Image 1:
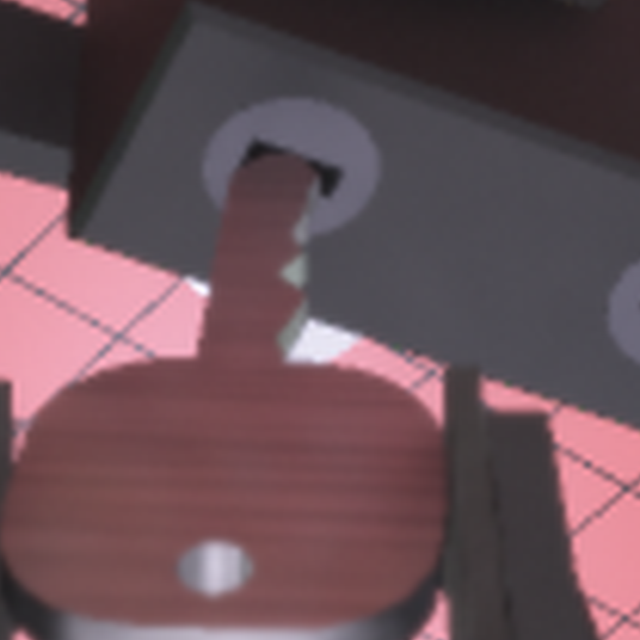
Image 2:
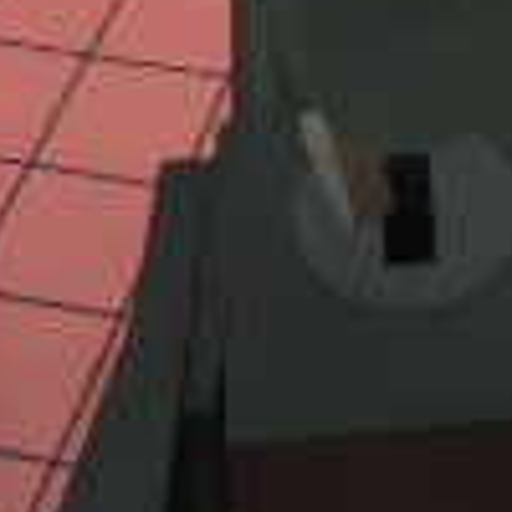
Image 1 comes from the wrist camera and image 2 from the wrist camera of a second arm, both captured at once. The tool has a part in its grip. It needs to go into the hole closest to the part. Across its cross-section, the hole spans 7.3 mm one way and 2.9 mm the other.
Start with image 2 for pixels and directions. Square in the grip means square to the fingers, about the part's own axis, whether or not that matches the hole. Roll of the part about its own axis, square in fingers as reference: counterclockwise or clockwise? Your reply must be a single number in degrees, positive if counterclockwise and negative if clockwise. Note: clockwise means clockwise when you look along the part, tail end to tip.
0

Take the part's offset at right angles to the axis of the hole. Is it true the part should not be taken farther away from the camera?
No

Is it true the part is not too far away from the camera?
Yes

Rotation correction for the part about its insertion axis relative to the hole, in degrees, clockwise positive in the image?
+25

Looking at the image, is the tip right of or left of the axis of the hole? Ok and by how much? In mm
Left, 2.9 mm

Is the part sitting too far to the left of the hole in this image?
Yes

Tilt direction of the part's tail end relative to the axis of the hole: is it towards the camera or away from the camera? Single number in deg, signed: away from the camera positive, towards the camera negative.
-9
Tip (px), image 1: [282, 167]
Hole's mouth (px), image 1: [291, 168]
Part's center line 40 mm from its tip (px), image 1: [224, 529]
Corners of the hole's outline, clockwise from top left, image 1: [253, 137], [346, 170], [329, 199], [236, 166]
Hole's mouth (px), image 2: [407, 208]
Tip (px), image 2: [353, 196]
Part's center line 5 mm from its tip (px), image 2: [340, 149]
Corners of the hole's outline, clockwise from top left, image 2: [378, 156], [428, 152], [437, 263], [384, 268]
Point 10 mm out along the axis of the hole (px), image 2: [403, 89]
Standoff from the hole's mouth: 4.2 mm
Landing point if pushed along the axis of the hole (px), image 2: [356, 244]
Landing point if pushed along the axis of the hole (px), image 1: [282, 129]

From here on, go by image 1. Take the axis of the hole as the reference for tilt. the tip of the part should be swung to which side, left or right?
left

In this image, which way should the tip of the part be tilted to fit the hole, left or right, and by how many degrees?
Left, 5 degrees
